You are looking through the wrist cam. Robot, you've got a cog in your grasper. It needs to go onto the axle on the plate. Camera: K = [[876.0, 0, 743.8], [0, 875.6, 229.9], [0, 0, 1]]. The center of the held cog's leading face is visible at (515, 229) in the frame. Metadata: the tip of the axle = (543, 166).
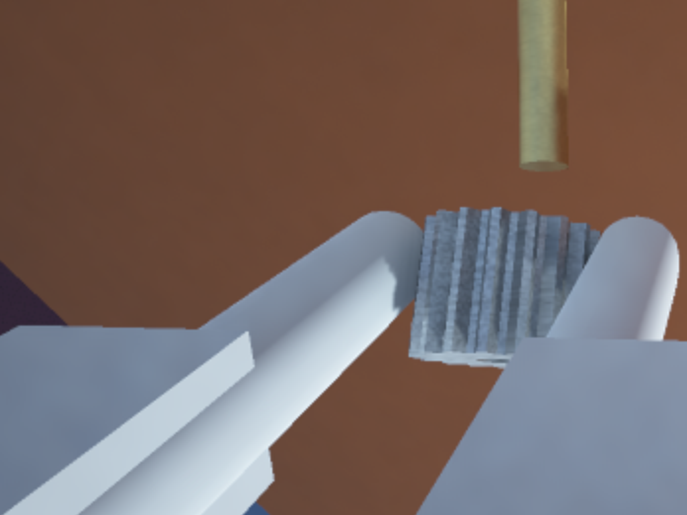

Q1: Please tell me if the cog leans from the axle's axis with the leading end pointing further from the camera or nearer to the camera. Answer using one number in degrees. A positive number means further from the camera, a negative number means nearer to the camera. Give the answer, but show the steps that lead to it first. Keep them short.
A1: If it were straight, the cog would be seen about 81° from end-on
It's seen about 77° from end-on
Its tail end leans 81 - 77 = 4° nearer to the camera, so its leading end points further from the camera
=> 4

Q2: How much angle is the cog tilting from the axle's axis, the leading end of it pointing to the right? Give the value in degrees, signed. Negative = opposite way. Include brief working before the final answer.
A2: Leading end at (515, 229)
10 mm back along its center line: (508, 298)
If it were straight, that would be at (515, 299)
The difference has a component of 7.1 px to the left
At about 7.31 px/mm, that's 7.1 / 7.31 = 1.0 mm
Its tail end leans asin(1.0 / 10) = 6° that way, so its leading end points to the right
=> 6
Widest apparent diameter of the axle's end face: 49 px
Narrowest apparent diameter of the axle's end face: 10 px
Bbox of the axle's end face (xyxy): [519, 161, 568, 171]
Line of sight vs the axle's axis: 77 degrees
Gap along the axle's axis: 8.8 mm
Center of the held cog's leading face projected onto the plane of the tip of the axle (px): (515, 170)
